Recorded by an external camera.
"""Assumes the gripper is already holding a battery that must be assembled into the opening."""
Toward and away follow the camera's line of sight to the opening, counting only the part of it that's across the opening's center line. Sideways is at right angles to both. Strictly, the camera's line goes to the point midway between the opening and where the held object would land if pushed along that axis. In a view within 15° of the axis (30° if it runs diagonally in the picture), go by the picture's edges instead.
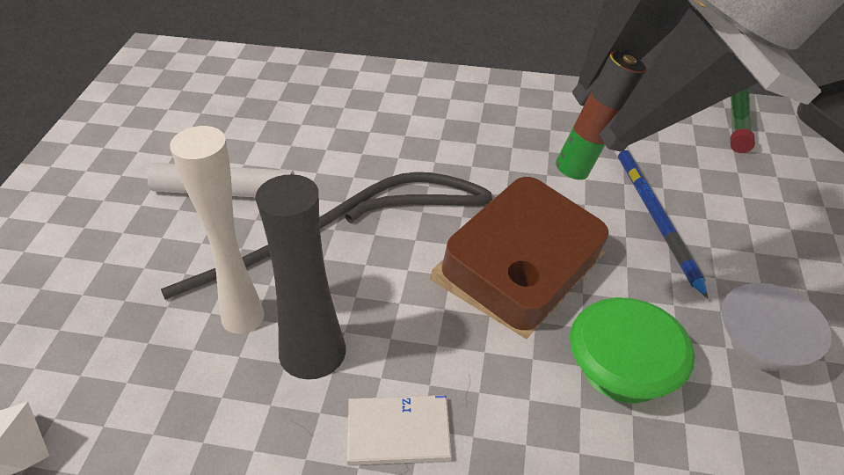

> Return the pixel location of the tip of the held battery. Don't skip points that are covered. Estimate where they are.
(571, 169)
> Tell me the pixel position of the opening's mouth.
(523, 273)
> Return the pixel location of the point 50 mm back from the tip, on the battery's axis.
(629, 61)
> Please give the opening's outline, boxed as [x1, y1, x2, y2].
[507, 261, 539, 286]
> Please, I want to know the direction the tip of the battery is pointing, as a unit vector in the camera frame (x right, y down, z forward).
[-0.29, 0.72, 0.63]
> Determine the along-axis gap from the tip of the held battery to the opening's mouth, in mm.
72.2 mm
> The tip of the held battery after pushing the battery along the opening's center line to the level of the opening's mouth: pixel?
(530, 275)
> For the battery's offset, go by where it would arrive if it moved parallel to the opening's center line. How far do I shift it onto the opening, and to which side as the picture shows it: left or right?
3.2 mm to the left
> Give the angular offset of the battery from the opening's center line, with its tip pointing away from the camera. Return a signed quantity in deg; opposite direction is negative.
-11.6
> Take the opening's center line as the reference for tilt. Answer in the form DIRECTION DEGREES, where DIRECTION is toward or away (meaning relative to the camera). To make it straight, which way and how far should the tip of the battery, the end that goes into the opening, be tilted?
away 11.6
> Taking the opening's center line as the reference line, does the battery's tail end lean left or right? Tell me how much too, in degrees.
right, 6.1 degrees
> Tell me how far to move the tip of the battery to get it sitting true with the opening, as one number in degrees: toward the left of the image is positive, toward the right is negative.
-6.1°
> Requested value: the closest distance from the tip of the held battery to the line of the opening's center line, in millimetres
3.2 mm
